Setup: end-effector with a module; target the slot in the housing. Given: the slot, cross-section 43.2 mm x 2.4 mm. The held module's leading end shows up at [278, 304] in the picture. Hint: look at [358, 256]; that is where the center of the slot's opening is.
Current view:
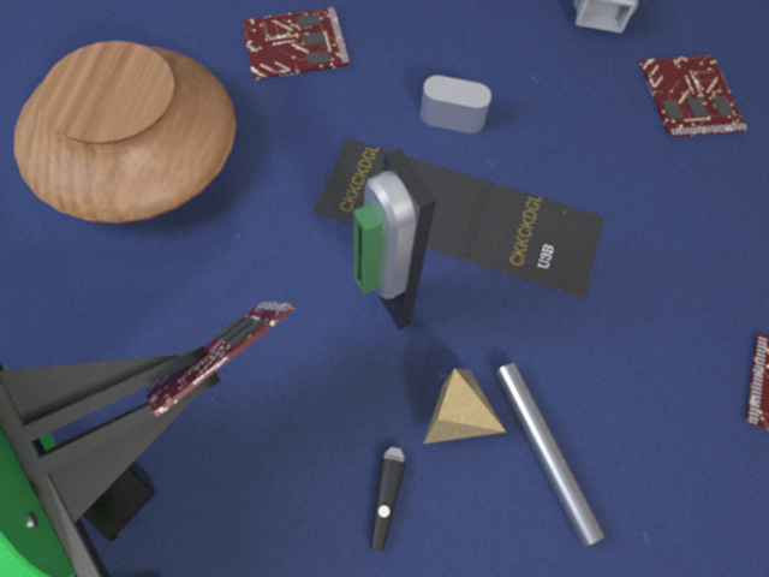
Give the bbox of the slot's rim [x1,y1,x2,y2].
[357, 222, 361, 285]

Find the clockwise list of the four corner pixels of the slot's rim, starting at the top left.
[357, 222], [361, 228], [360, 285], [357, 280]

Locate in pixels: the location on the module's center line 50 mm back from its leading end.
[155, 398]

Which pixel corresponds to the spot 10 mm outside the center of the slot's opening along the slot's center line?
[333, 268]

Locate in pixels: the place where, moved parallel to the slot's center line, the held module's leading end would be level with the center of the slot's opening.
[361, 265]

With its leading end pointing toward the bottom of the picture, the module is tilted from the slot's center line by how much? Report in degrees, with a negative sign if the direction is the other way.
-12.2

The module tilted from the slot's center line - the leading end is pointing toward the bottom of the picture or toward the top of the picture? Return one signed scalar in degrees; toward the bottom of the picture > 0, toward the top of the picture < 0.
-12.2

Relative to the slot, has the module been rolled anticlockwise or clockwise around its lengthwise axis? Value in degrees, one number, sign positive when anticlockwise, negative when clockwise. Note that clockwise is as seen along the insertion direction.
-32.5

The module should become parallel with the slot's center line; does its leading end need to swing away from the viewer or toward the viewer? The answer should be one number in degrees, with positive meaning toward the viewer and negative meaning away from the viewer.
5.6

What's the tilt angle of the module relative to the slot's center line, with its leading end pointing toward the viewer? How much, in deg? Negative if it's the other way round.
-5.6

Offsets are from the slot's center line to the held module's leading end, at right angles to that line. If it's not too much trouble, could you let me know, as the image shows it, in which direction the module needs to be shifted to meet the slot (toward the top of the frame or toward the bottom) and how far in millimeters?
Toward the top of the frame, 3 mm

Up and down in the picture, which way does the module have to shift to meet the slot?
Up

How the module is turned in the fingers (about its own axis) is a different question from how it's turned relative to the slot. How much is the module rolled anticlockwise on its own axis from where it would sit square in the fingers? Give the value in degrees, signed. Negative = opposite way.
-5.9
